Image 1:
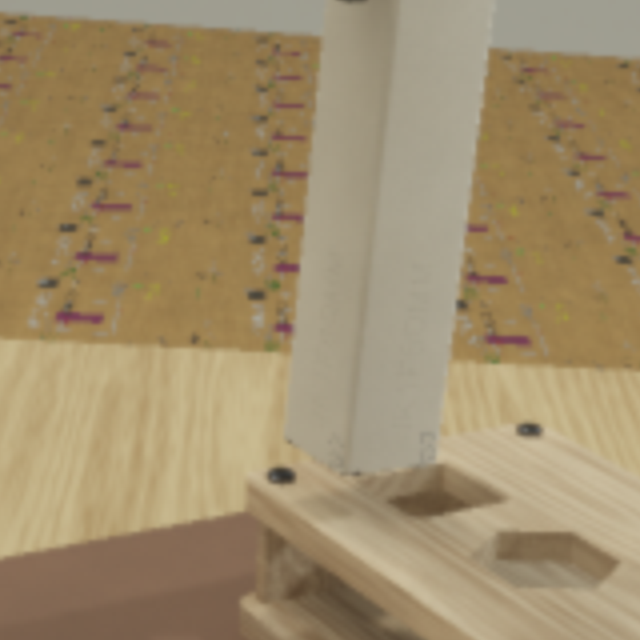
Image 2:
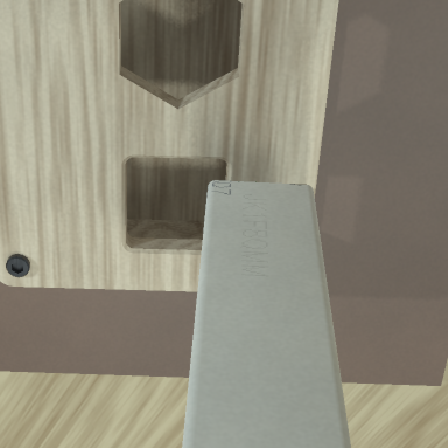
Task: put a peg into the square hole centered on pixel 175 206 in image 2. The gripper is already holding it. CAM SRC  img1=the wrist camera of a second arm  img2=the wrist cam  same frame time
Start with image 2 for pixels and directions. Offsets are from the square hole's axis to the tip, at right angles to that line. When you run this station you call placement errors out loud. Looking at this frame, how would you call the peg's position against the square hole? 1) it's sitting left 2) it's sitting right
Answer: 2
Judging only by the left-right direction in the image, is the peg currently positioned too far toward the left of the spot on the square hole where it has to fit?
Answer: No
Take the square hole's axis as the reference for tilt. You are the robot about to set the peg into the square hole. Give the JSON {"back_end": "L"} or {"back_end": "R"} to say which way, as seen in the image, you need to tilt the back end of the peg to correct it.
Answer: {"back_end": "R"}
